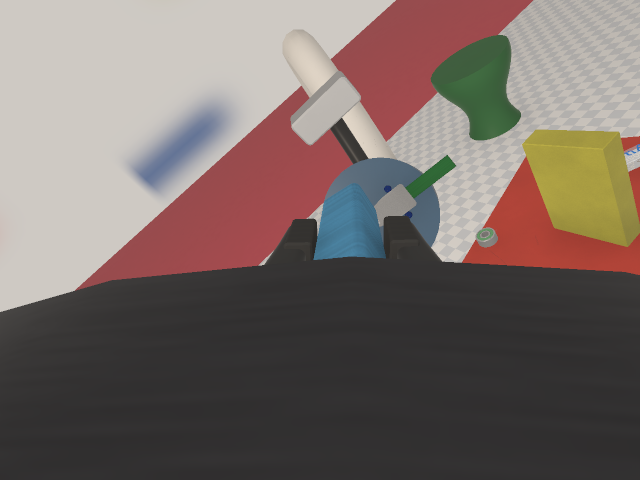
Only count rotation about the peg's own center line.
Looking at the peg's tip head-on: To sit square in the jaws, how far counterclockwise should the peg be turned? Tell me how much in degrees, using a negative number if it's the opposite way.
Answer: 31
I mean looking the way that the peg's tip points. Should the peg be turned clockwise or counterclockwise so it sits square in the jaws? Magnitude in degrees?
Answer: 31° clockwise
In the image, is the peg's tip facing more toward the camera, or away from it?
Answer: Away
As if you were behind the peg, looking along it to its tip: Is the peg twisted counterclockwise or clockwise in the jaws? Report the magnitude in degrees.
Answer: 31° counterclockwise
